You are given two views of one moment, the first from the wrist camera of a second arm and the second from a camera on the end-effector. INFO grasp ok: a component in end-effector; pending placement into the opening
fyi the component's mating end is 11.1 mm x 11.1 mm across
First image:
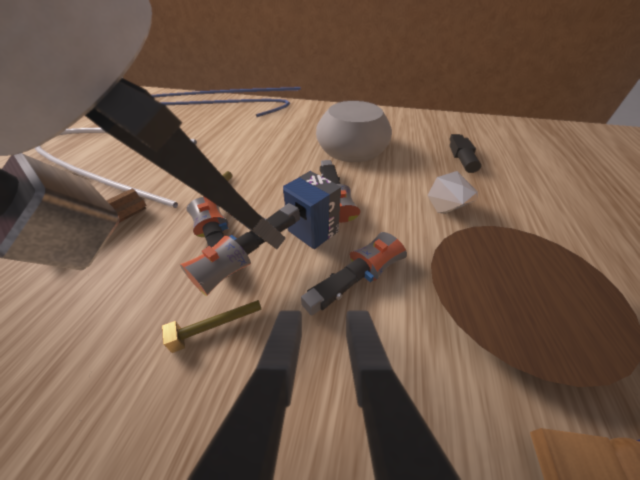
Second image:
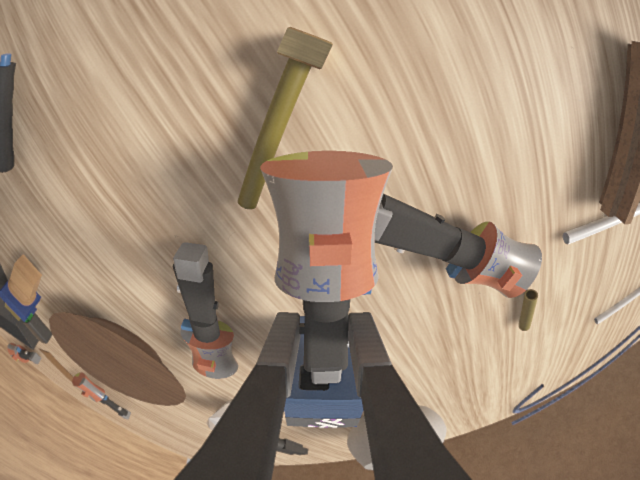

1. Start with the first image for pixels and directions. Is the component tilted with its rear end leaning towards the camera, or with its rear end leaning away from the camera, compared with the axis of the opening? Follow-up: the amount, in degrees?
Towards, 1°

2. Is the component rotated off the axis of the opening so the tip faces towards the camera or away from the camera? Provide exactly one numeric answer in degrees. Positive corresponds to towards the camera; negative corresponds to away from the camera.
-1

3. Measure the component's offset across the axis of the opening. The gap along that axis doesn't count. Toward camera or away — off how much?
4.0 mm away from the camera.

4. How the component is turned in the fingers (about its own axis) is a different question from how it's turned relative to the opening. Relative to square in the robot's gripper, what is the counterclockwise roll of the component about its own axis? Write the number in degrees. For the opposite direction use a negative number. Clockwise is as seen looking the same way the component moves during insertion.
3
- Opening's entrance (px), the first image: x=300, y=211
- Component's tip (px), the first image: x=294, y=211
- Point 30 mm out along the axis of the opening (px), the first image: x=268, y=231
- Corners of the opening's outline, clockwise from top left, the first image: x=294, y=201, x=305, y=208, x=306, y=220, x=296, y=213
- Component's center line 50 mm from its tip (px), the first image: x=239, y=248
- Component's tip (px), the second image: x=325, y=371
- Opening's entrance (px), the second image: x=314, y=377
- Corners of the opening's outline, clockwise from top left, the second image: x=300, y=364, x=328, y=365, x=328, y=390, x=299, y=389
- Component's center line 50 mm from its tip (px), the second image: x=326, y=280
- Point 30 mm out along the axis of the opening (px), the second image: x=315, y=334
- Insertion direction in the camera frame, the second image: [-0.03, 0.82, 0.57]
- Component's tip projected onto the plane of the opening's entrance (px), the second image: x=325, y=374
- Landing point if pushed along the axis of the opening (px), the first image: x=296, y=209
